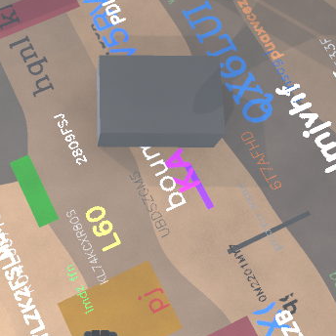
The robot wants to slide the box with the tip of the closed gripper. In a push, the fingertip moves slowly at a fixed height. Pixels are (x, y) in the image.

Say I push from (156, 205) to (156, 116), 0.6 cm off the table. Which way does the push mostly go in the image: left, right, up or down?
up

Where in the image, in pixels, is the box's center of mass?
(157, 102)

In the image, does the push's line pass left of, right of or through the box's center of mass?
Through it

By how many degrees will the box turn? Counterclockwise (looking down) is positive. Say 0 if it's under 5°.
0
